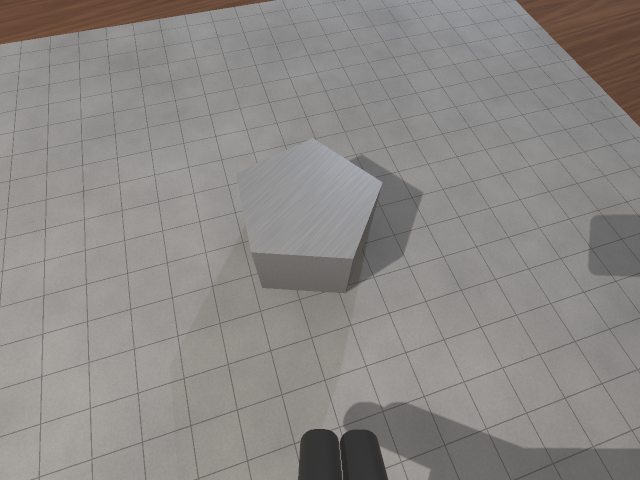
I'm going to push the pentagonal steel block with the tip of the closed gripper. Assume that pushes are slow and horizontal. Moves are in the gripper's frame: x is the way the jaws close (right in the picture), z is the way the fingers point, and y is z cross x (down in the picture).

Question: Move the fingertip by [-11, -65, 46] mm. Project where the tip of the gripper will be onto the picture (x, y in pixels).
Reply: [311, 243]

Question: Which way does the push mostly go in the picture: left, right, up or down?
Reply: up

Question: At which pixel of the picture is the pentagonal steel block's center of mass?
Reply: [307, 221]

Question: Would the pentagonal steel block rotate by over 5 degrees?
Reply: No.
